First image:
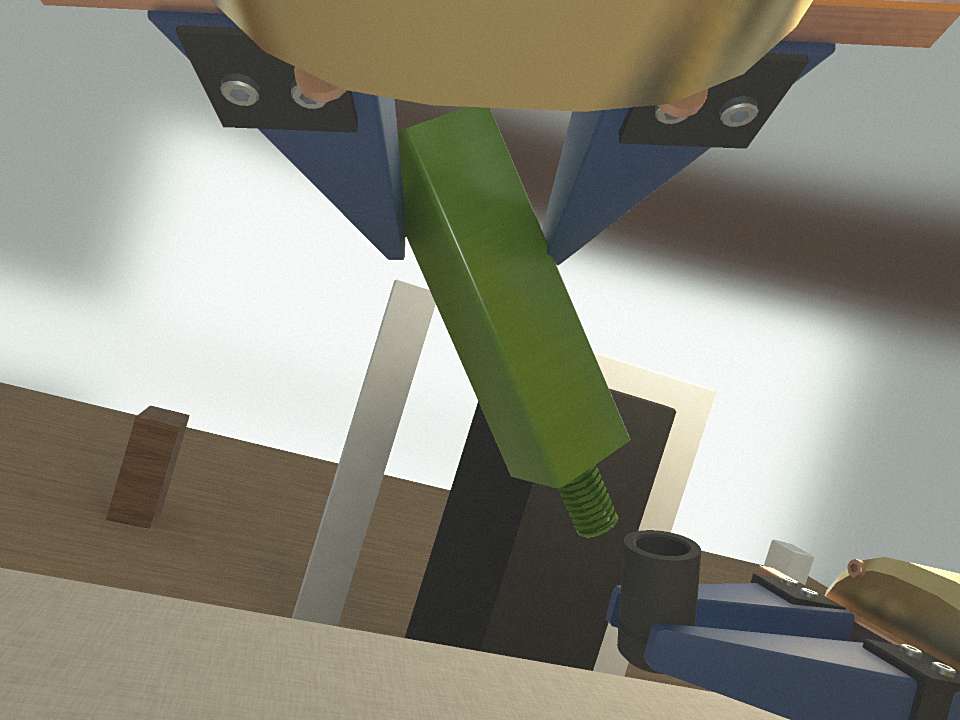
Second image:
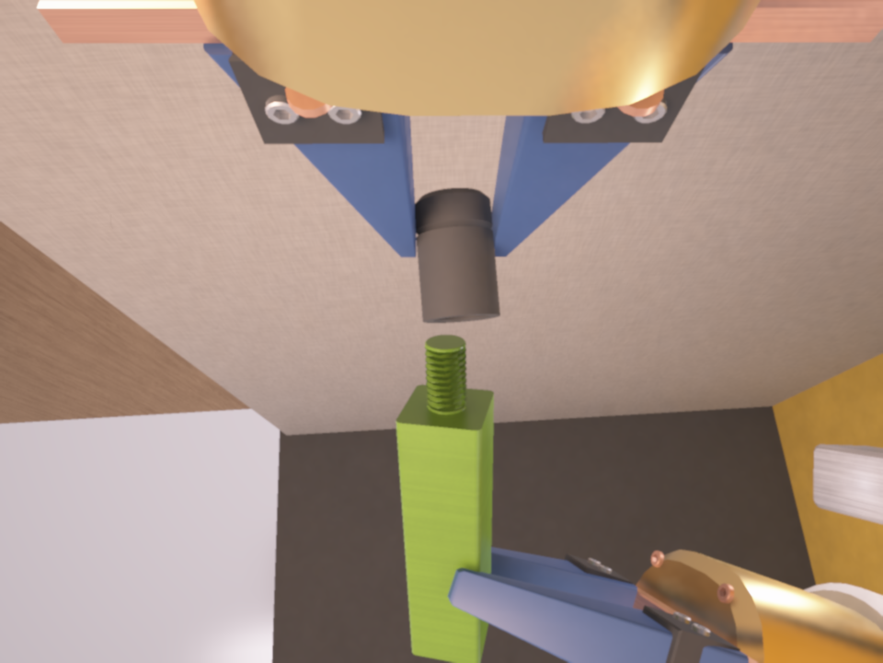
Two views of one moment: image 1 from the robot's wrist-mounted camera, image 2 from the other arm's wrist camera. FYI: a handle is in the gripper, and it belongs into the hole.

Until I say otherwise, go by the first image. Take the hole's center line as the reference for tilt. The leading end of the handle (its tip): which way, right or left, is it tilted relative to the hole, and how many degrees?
Right, 24°

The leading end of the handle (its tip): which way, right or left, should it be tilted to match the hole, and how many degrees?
Left, 24°

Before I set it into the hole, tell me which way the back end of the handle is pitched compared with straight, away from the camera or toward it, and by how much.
Toward the camera by 10°

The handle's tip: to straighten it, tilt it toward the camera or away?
Toward, by 10°.
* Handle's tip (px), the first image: (597, 525)
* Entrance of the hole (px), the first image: (662, 544)
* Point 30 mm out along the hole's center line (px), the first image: (671, 410)
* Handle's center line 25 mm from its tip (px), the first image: (554, 424)
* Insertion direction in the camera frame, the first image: [-0.03, 0.99, 0.13]
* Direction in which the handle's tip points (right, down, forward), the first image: [0.40, 0.90, 0.18]
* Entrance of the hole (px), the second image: (461, 318)
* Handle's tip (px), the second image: (445, 341)
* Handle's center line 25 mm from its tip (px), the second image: (447, 434)
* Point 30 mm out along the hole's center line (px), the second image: (473, 461)
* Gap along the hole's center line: 3.8 mm
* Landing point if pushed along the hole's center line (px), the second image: (444, 325)
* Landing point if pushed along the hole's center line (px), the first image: (596, 542)
